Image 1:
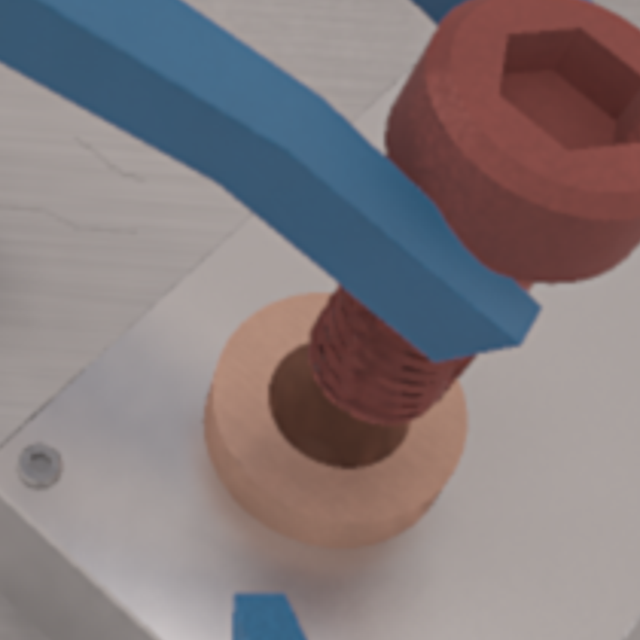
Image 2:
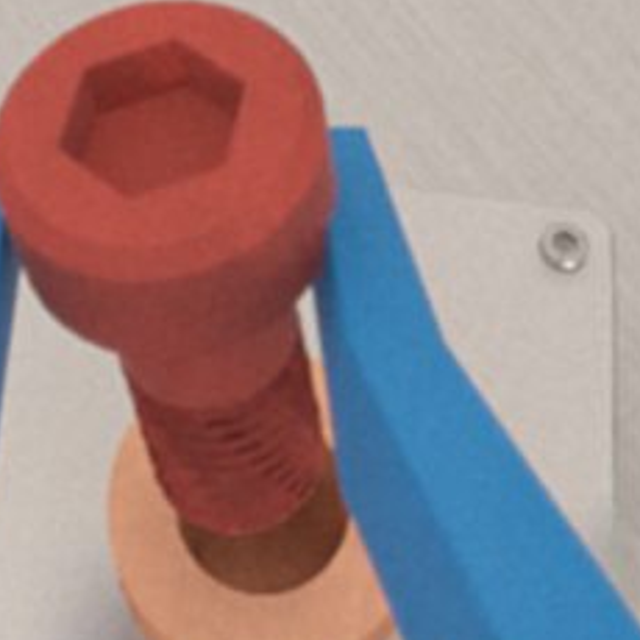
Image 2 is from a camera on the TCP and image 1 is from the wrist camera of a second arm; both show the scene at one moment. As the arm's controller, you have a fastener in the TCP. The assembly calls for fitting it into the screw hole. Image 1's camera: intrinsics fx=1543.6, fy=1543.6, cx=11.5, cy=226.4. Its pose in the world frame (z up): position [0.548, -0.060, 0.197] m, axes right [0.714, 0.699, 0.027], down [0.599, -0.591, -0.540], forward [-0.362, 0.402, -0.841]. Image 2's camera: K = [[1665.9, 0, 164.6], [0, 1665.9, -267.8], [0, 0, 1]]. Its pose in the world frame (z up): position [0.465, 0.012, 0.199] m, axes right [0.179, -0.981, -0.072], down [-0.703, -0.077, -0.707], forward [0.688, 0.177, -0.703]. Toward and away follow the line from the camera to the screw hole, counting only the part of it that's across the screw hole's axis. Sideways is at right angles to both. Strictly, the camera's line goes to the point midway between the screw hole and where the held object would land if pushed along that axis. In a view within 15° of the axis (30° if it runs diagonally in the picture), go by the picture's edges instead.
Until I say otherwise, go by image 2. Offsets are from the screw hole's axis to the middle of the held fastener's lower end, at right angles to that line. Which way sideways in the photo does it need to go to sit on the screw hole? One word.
right
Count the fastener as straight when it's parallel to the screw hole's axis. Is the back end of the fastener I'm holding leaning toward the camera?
No.
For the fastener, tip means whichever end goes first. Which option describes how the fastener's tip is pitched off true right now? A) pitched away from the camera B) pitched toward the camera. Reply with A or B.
B
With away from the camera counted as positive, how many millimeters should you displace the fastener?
-2 mm
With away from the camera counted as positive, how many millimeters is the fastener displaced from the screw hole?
2 mm
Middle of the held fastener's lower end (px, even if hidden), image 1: [374, 363]
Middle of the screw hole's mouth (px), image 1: [339, 402]
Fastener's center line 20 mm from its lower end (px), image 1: [443, 268]
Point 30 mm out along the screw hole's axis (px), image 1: [402, 266]
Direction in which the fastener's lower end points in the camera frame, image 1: [-0.15, 0.55, 0.82]
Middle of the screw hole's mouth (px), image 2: [262, 500]
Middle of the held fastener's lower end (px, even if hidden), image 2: [238, 450]
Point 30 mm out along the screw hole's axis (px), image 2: [250, 358]
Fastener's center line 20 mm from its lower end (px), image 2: [208, 331]
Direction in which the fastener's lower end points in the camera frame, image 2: [0.16, 0.76, 0.63]
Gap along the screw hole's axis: 0.008 m
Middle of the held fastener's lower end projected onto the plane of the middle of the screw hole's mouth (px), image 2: [242, 485]
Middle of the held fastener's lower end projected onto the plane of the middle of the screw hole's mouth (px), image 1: [358, 396]
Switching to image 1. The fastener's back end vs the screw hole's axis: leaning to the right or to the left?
Right
